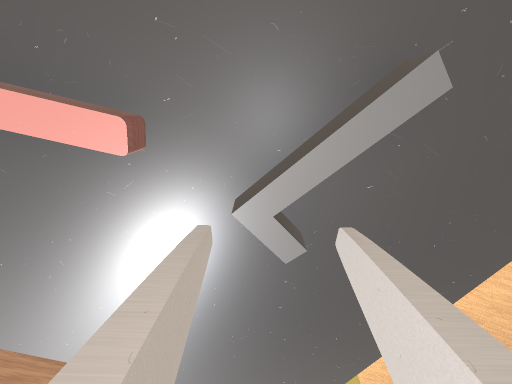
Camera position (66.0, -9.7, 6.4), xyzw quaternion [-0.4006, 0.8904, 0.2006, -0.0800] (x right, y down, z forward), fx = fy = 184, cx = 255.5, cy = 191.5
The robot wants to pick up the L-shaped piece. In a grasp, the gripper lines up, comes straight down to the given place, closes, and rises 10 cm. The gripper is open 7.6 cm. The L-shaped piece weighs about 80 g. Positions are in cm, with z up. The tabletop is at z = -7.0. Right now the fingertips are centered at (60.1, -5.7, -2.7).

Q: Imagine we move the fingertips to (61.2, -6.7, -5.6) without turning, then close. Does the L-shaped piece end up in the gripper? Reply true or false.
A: true

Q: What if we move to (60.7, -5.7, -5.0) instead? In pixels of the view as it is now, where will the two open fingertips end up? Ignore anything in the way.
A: (213, 207) and (320, 209)

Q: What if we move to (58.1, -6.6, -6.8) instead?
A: (247, 211) and (339, 213)
